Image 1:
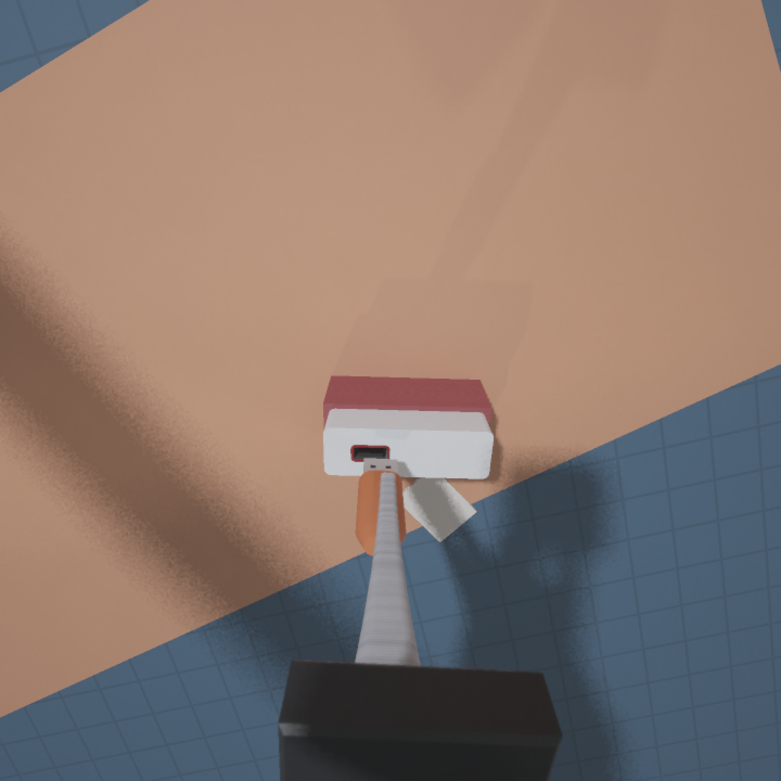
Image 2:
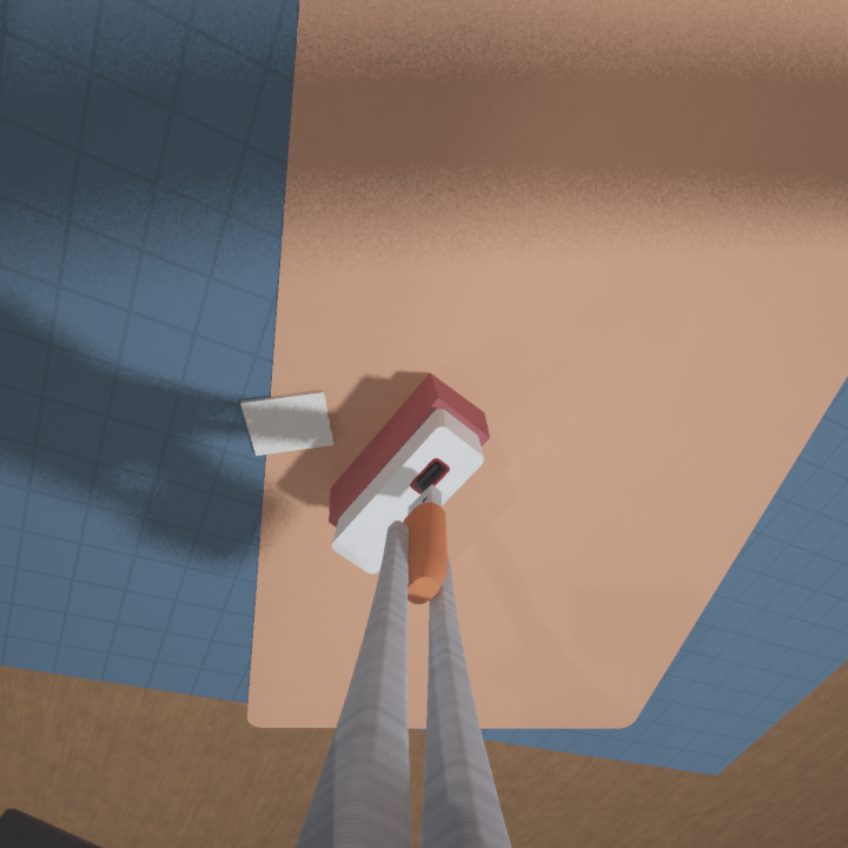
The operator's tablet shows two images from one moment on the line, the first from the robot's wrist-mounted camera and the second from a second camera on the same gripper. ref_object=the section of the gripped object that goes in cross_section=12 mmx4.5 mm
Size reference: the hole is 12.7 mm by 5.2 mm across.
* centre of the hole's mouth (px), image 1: (370, 453)
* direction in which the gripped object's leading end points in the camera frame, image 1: [-0.02, -0.39, 0.92]
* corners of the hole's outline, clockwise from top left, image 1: (353, 447), (387, 448), (386, 460), (353, 459)
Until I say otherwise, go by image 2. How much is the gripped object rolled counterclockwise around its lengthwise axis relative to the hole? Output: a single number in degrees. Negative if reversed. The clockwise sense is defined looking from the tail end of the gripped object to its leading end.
-2
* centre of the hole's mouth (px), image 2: (429, 477)
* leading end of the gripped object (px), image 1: (380, 463)
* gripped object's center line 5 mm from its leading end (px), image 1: (380, 471)
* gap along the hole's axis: 8.6 mm
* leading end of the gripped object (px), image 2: (424, 499)
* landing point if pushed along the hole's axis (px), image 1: (380, 451)
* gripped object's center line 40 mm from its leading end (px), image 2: (422, 581)
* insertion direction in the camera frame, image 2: [0.00, -0.38, 0.92]
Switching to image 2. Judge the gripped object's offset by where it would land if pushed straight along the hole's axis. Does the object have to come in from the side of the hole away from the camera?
Yes
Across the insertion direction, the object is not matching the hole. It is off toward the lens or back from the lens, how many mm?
Back from the lens, 3.6 mm.
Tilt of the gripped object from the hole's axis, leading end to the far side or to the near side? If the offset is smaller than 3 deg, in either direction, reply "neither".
neither
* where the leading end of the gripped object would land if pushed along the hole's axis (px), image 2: (424, 486)
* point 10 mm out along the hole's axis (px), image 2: (430, 491)
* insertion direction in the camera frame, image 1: [0.00, -0.38, 0.92]
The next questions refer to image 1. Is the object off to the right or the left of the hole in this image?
The right
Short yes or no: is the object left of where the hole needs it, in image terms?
No
